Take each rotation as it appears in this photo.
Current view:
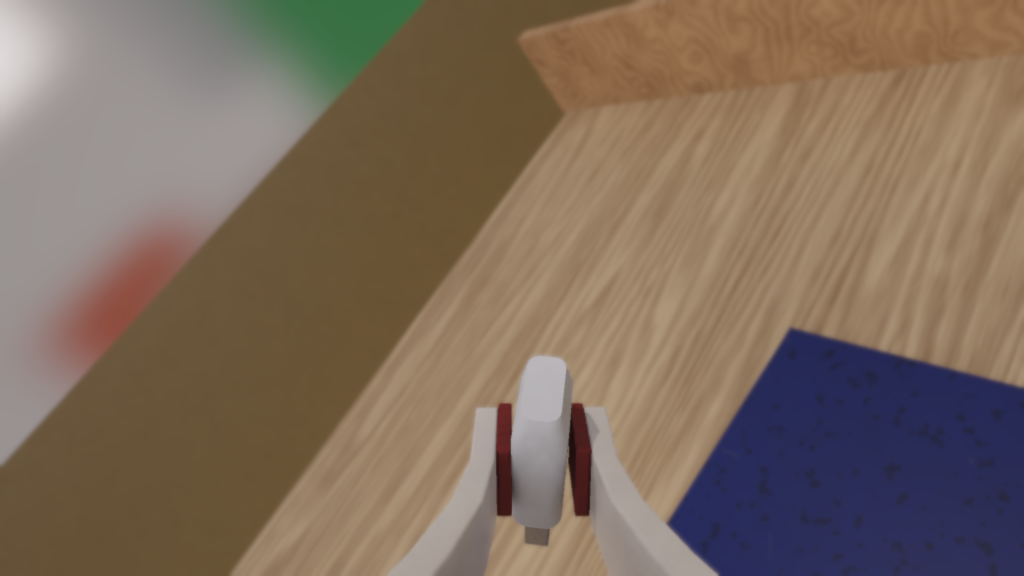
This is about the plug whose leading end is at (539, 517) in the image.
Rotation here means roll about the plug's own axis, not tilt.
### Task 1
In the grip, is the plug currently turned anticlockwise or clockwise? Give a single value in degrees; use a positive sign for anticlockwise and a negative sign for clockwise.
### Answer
-8

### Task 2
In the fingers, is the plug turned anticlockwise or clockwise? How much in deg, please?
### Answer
Clockwise, 8°

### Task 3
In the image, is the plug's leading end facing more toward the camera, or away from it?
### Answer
Away
